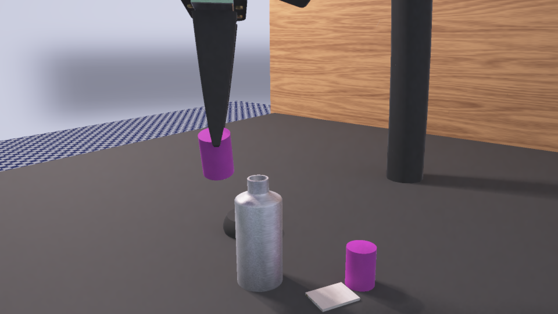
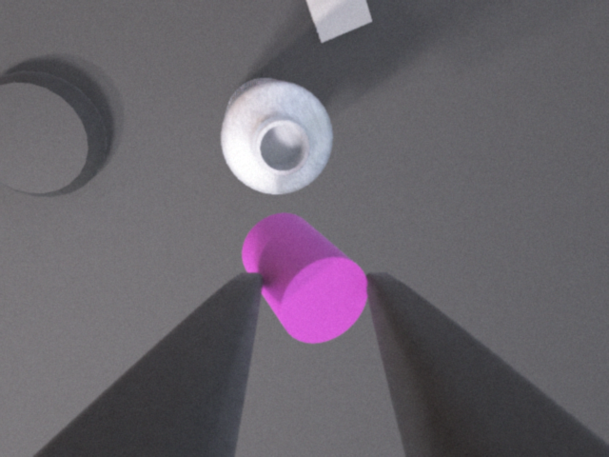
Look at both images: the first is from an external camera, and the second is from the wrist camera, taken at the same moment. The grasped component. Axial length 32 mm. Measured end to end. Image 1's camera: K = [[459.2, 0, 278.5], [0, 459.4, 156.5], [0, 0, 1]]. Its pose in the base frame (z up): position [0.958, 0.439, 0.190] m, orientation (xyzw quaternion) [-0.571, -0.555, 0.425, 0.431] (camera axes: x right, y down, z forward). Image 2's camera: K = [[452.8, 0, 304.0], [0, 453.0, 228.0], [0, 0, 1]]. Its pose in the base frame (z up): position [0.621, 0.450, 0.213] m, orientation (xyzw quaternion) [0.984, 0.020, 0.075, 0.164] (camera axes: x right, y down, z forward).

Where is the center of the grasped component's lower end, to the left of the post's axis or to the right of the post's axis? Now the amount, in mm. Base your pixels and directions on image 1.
left, 28.7 mm
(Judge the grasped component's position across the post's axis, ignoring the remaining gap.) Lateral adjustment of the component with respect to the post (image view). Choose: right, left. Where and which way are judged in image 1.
Right
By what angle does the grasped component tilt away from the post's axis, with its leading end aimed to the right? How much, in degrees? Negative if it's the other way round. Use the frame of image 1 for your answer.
3.2
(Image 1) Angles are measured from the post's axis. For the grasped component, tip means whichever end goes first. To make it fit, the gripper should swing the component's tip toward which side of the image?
Left
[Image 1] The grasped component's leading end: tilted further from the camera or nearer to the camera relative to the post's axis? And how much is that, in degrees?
further, 15.2 degrees
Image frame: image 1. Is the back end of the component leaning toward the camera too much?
Yes
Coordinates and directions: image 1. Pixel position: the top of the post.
(258, 177)
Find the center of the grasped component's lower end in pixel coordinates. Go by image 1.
(218, 172)
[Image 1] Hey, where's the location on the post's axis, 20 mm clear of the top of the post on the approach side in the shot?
(257, 151)
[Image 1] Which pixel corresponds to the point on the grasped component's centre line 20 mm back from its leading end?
(215, 148)
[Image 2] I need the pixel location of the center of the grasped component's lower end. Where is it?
(279, 249)
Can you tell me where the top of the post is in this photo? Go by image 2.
(283, 148)
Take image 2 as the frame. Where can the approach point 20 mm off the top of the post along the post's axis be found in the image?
(290, 161)
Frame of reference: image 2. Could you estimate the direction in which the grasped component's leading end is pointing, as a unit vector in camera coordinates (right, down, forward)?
[-0.39, -0.35, 0.85]
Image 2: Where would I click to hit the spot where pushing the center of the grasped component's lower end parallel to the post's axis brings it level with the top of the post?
(277, 243)
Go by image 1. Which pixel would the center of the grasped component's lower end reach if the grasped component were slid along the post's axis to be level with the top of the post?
(219, 178)
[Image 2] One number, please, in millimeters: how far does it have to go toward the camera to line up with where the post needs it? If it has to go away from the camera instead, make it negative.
+26.8 mm
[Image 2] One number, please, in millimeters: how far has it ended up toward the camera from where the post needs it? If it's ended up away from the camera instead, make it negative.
-26.8 mm
